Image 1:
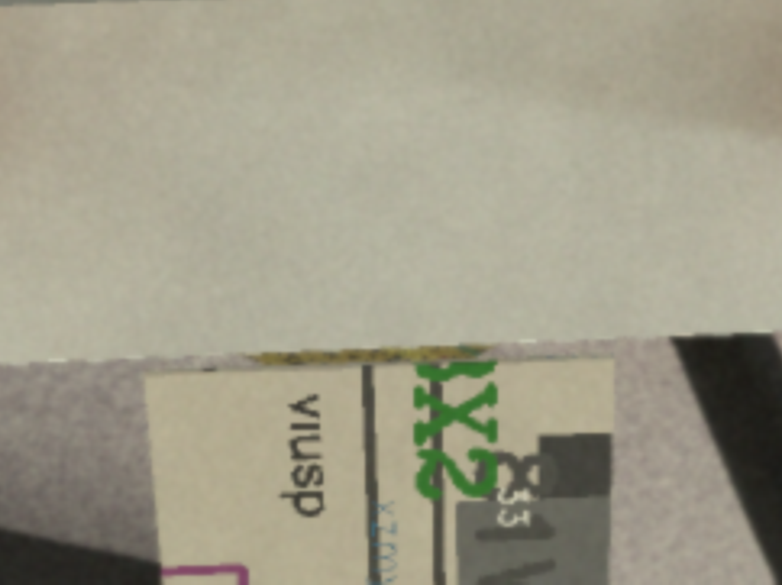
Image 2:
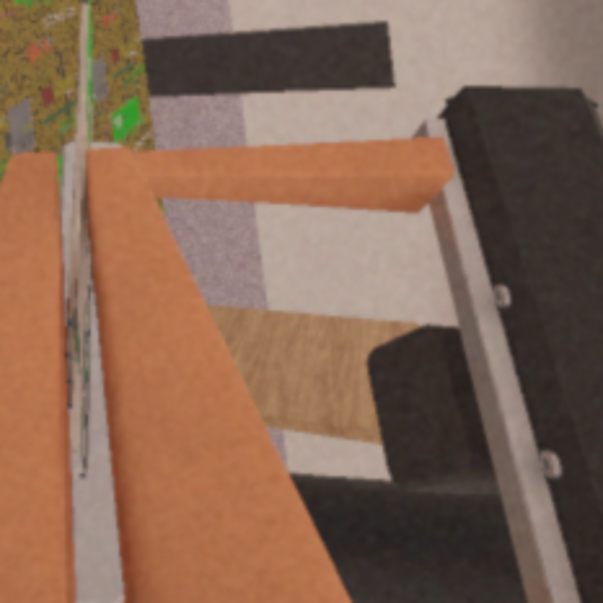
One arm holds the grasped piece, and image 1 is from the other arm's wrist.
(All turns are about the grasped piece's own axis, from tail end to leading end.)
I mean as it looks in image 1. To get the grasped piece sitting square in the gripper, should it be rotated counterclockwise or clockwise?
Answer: clockwise
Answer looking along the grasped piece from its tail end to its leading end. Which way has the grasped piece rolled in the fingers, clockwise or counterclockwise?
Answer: clockwise
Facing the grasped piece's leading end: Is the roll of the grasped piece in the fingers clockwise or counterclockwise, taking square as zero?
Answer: counterclockwise
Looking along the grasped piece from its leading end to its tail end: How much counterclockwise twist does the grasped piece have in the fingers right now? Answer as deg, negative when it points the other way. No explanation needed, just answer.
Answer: 6
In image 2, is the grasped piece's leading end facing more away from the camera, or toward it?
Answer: away
